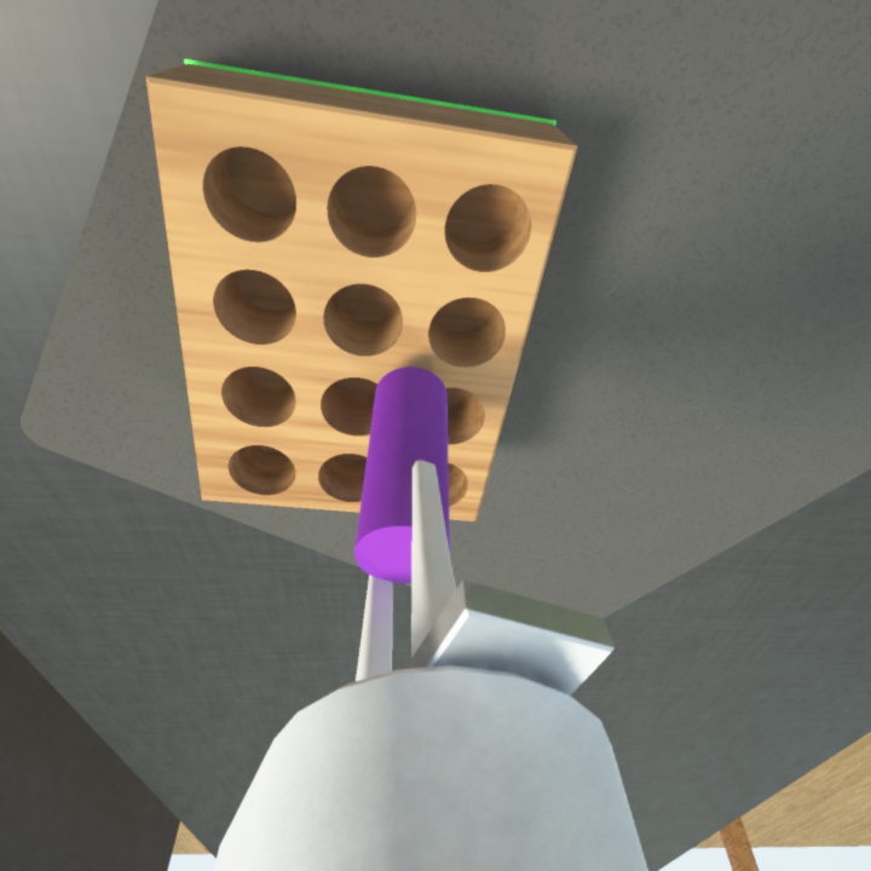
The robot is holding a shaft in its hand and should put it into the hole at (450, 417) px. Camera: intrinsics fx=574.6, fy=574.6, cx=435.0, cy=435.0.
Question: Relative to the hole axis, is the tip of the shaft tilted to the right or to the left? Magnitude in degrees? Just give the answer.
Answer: 2° right

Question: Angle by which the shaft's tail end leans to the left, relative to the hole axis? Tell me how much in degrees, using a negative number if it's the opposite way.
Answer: 2

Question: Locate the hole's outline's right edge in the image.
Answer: [485, 415]

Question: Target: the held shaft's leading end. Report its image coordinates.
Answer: [411, 396]

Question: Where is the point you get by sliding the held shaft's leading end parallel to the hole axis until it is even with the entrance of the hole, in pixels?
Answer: [411, 383]

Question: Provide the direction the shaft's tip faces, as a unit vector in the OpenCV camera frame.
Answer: [0.00, -0.67, 0.74]

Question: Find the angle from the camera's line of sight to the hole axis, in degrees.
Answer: 36

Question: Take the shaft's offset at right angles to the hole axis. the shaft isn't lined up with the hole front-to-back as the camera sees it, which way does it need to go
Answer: back, away from the camera

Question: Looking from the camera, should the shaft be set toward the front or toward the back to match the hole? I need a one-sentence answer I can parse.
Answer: It should be set toward the back.

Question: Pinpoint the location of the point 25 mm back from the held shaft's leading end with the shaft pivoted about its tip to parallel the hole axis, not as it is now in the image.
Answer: [411, 438]

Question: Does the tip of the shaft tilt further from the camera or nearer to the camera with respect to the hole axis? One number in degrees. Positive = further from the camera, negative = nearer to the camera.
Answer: -5

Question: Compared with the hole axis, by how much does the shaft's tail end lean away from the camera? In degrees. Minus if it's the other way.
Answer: 5

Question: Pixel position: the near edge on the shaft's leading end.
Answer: [408, 366]

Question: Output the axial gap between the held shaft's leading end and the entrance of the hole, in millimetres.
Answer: 8.4
